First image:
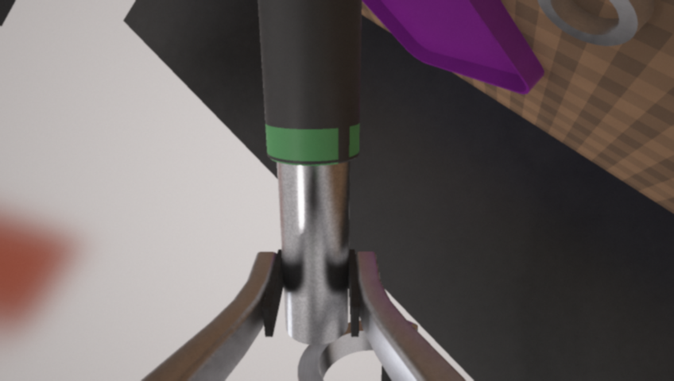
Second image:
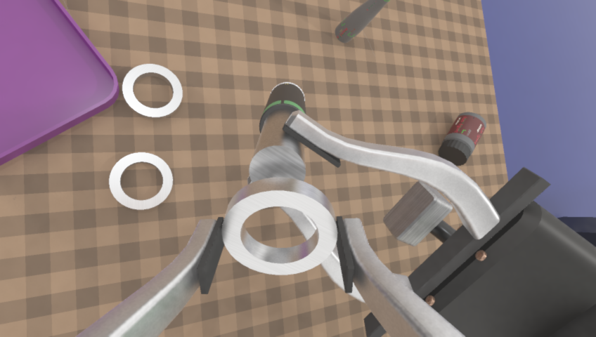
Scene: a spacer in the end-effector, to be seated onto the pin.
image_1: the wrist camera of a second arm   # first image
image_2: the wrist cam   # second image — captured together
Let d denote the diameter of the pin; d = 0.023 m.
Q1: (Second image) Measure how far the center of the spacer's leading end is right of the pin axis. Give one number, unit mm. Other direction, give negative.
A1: 3.5

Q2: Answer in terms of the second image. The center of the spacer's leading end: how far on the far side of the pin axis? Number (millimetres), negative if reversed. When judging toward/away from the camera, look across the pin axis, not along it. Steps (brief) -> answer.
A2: The second image: leading end at (280, 221), pin at (277, 172)
The first image: leading end at (363, 358), pin at (317, 322)
Let g be the gap along the axis, d the offset away from the second image's camera, and s the offset to the right in the second image
s ≈ 3.5 mm
In the second image it looks 20.4 mm out along the axis: 0.41 g + 0.91 d - 0.03 s = 20.4
In the first image it looks 12.1 mm out along the axis: 0.79 g + 0.32 d + 0.53 s = 12.1
Solving: g = 4.7 mm, d = 20.4 mm
Answer: 20.4

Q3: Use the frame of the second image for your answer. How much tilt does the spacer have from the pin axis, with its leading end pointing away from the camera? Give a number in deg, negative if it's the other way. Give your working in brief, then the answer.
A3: If it were straight, the spacer would be seen about 33° from end-on
It's seen about 42° from end-on
Its rear end leans 42 - 33 = 9° away from the camera, so its leading end points toward the camera
Answer: -9
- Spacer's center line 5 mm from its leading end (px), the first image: (365, 371)
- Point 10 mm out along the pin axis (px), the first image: (317, 344)
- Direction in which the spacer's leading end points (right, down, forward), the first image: [-0.13, -0.96, -0.23]
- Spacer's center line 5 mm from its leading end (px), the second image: (280, 230)
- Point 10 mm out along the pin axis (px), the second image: (275, 183)
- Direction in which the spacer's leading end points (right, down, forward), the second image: [0.00, -0.54, 0.84]
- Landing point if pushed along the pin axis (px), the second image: (281, 215)
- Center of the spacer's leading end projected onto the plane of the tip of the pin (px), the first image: (364, 347)
